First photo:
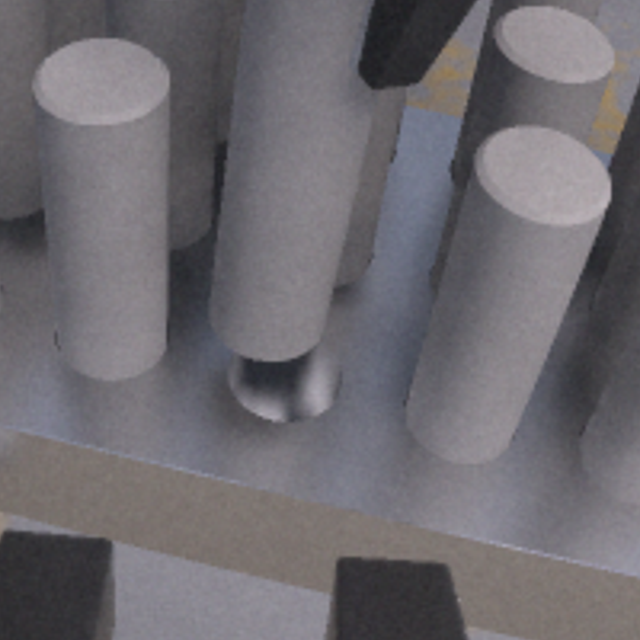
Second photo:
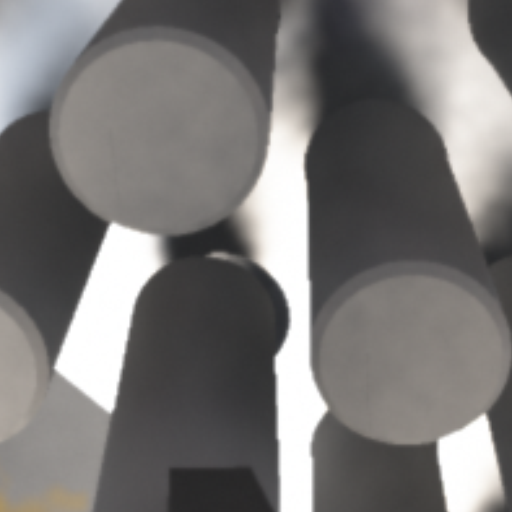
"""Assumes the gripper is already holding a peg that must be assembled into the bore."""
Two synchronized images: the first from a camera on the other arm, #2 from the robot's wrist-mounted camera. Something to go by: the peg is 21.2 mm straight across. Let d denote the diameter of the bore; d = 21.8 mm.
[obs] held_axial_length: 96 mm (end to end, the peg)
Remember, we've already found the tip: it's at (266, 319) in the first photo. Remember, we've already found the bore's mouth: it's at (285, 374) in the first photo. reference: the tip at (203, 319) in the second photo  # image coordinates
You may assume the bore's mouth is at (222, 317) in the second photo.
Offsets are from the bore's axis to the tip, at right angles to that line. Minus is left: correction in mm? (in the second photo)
2.9 mm

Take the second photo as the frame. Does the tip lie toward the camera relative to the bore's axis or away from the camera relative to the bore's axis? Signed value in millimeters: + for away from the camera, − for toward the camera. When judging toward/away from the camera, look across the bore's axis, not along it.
-4.8

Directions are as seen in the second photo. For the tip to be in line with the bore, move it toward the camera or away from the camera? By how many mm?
4.8 mm away

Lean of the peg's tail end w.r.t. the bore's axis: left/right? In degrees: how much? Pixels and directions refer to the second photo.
2° right

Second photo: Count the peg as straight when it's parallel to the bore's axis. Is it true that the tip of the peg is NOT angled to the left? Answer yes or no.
no

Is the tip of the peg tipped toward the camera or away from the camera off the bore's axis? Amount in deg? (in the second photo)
0°
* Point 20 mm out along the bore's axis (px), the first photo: (294, 306)
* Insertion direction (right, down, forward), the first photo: [-0.05, 0.58, 0.82]
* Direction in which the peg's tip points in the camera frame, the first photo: [-0.09, 0.58, 0.81]
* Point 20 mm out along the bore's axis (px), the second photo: (214, 375)
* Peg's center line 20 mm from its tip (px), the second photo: (198, 383)
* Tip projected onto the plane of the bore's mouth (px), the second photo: (208, 287)
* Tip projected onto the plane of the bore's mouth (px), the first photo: (261, 358)

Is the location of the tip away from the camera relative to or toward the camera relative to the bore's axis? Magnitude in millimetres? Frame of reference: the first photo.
3.0 mm away

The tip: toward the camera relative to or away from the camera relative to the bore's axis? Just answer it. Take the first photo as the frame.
Away
